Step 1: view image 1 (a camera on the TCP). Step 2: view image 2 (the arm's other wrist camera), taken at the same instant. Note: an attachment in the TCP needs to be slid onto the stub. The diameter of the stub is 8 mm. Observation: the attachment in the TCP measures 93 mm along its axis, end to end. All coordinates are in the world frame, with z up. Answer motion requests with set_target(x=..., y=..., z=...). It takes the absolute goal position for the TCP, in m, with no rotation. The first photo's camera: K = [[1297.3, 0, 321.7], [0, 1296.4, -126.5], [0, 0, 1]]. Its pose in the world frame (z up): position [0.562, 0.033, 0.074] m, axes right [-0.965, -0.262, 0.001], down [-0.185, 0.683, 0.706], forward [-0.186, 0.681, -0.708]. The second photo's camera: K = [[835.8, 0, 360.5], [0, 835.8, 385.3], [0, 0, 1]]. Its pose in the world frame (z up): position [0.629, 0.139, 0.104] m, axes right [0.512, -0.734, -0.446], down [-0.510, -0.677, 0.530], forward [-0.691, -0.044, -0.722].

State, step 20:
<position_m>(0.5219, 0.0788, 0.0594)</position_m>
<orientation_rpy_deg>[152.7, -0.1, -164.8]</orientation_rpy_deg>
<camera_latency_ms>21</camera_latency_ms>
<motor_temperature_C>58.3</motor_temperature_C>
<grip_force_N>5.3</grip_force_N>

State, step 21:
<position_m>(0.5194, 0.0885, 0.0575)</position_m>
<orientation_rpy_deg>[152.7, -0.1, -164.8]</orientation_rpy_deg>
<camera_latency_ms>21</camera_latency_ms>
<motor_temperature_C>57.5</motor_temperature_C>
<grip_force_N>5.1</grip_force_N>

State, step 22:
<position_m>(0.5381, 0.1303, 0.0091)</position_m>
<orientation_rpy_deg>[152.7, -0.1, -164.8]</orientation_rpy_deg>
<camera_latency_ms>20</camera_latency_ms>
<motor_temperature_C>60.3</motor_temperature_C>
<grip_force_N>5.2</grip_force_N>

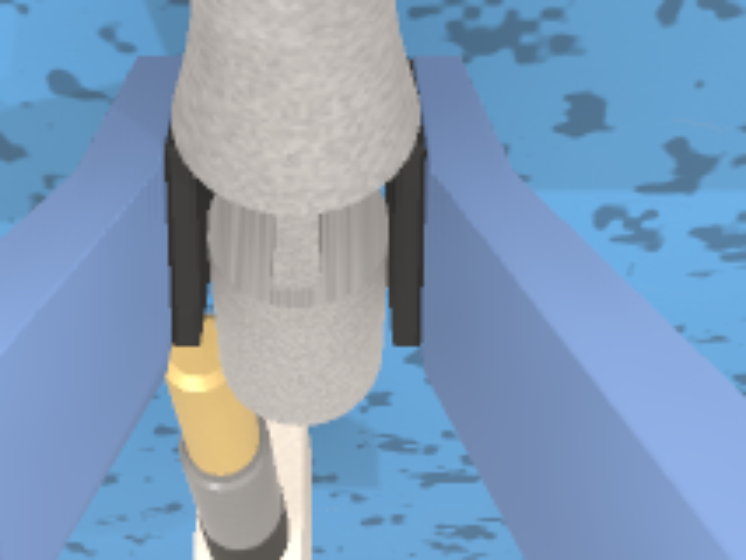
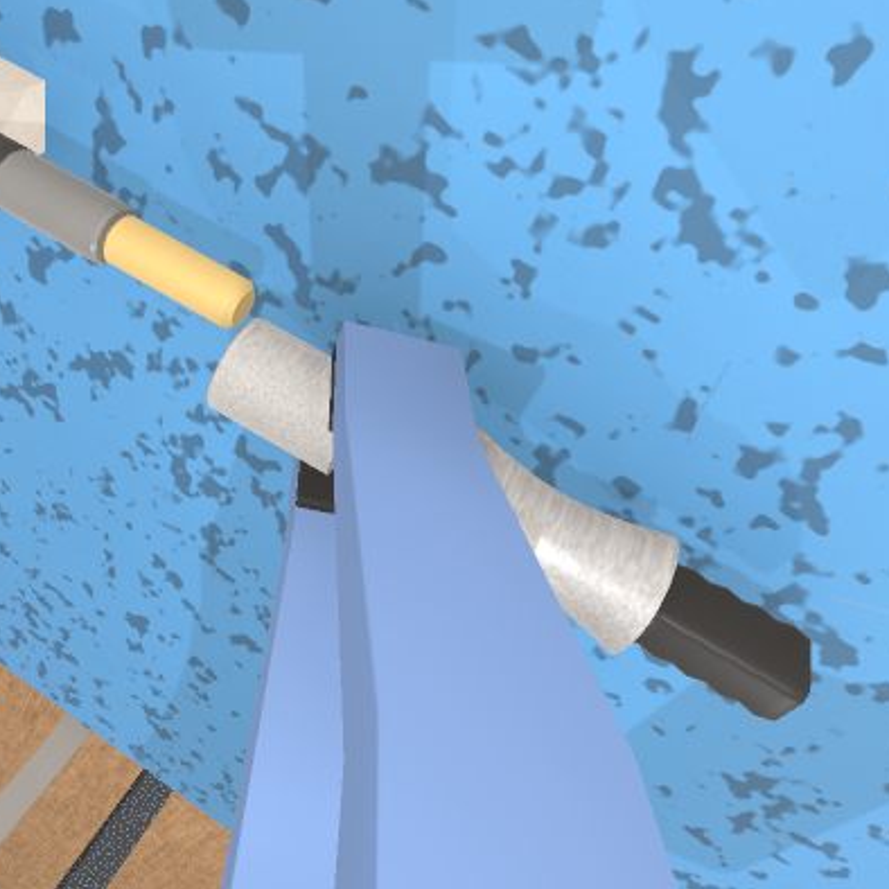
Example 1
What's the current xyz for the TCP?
(0.5381, 0.1303, 0.0091)

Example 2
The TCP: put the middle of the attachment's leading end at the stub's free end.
set_target(x=0.5473, y=0.1340, z=0.0085)

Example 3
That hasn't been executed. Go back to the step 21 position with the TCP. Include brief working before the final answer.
Now at (0.5381, 0.1303, 0.0091)
Move by (-0.0187, -0.0418, 0.0484)
x: 0.5381 - 0.0187 = 0.5194
y: 0.1303 - 0.0418 = 0.0885
z: 0.0091 + 0.0484 = 0.0575
Answer: set_target(x=0.5194, y=0.0885, z=0.0575)
